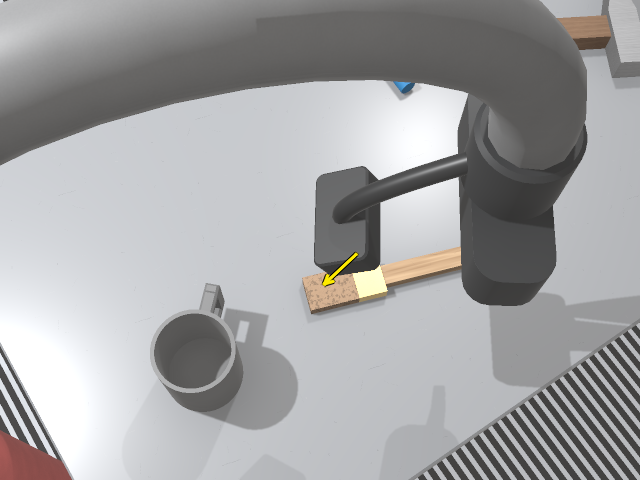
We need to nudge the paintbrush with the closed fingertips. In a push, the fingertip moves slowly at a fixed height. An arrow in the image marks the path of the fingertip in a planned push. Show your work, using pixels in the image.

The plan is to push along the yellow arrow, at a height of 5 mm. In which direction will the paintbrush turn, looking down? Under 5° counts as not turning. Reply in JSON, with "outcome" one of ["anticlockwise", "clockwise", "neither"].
Center of mass: (379, 278)
Path: (356, 254) to (324, 283)
Looking along the push, its line passes 31 mm right of the center of mass.
Pushing on the right turns it counterclockwise.
Answer: {"outcome": "anticlockwise"}
